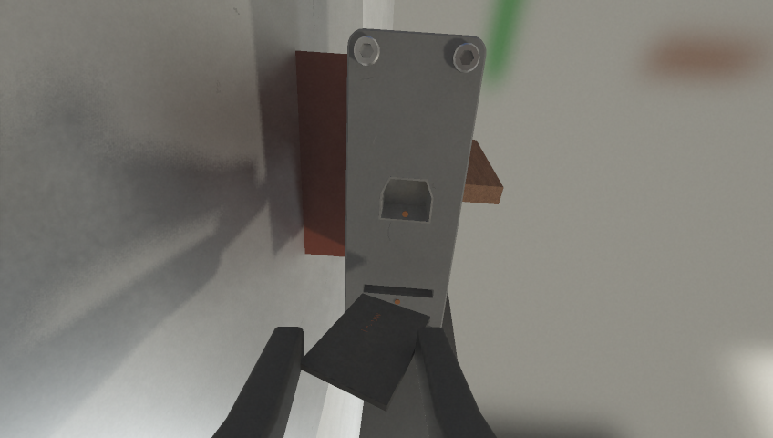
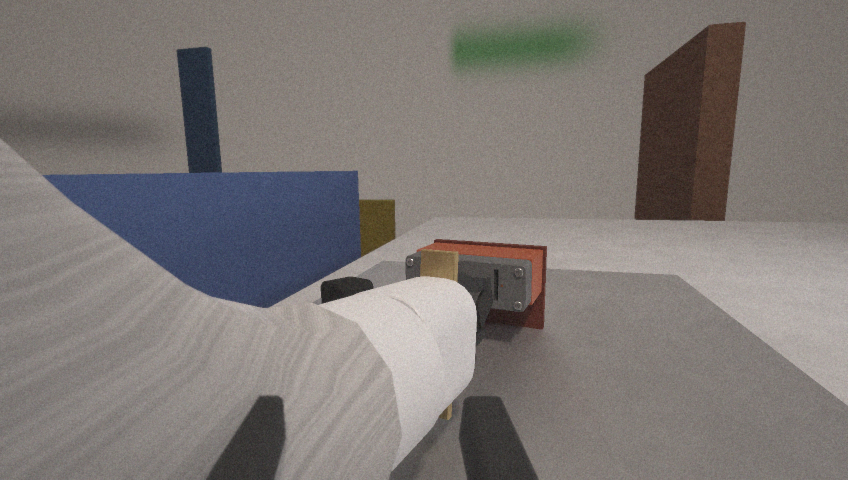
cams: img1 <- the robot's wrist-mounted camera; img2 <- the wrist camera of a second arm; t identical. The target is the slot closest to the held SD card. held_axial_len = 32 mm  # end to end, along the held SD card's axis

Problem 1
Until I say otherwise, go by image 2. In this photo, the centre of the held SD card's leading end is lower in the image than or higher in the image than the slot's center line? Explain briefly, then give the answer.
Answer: Leading end at (490, 289), slot at (496, 285)
Gap along the axis ≈ 10.5 mm
Pushed straight in, it lands at (494, 286)
Its miss has a component of 1.3 px down in the image
Scale that way ≈ 1.23 px/mm
Offset = 1.3 / 1.23 = 1.1 mm
Answer: Lower

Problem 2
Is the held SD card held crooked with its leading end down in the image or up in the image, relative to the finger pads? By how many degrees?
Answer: Up, 28°

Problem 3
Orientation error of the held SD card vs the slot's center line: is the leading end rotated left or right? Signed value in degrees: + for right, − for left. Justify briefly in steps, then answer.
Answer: Leading end at (490, 289)
30 mm back along its center line: (479, 315)
If it were straight, that would be at (478, 300)
The difference has a component of 0.6 px right
At about 1.38 px/mm, that's 0.6 / 1.38 = 0.4 mm
Its back end leans asin(0.4 / 30) = 1° that way, so its leading end points left
Answer: -1

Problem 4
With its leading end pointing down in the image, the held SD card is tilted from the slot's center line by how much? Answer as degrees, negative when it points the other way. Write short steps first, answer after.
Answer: Leading end at (490, 289)
30 mm back along its center line: (479, 315)
If it were straight, that would be at (478, 300)
The difference has a component of 15.0 px down in the image
At about 1.36 px/mm, that's 15.0 / 1.36 = 11.0 mm
Its back end leans asin(11.0 / 30) = 22° that way, so its leading end points up in the image
Answer: -22

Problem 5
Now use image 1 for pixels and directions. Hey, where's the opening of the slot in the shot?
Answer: (398, 291)

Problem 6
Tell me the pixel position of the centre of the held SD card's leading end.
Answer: (394, 306)

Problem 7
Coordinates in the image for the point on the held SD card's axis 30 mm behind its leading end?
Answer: (344, 379)

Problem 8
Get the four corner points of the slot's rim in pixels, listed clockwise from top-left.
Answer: (363, 284), (434, 289), (432, 298), (363, 292)

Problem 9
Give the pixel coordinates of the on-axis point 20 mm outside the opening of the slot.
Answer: (396, 331)

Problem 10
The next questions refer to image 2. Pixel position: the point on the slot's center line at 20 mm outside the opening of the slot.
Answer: (488, 291)

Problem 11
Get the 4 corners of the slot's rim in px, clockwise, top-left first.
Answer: (494, 269), (498, 269), (497, 301), (493, 300)

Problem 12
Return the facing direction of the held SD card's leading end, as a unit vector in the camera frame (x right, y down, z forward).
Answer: [0.40, -0.51, 0.77]

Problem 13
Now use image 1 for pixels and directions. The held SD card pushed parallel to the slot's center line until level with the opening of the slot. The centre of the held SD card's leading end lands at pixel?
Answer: (395, 287)
